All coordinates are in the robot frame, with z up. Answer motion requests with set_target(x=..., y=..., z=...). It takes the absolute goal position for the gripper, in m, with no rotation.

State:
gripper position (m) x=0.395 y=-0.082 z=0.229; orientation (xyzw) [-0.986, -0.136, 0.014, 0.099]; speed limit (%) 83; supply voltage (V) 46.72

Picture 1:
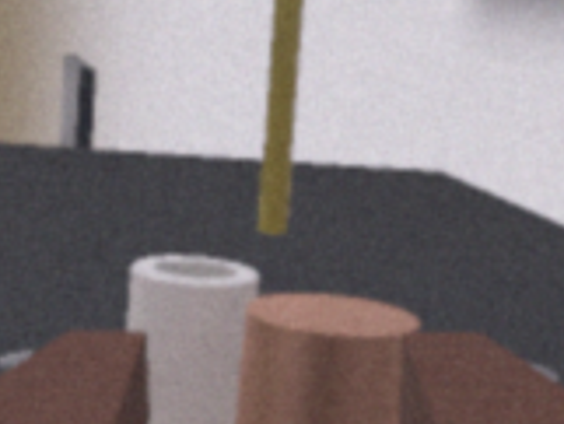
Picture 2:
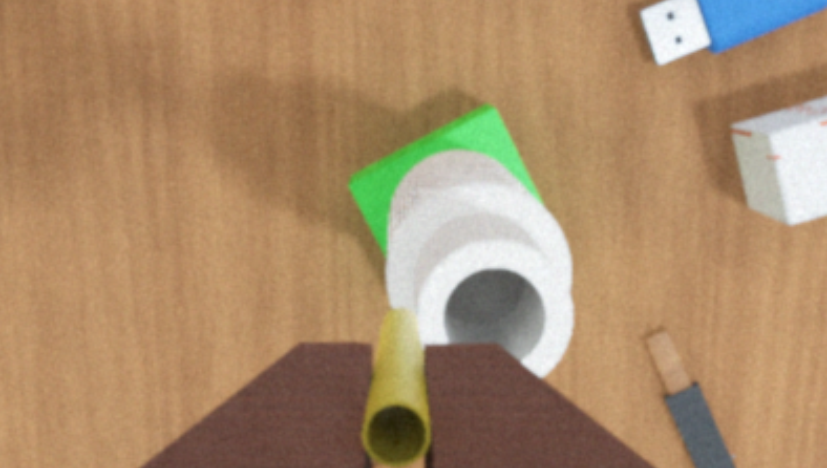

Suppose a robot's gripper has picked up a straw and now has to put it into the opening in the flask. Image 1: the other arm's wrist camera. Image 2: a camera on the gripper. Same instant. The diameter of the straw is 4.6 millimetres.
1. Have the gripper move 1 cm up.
set_target(x=0.395, y=-0.082, z=0.239)
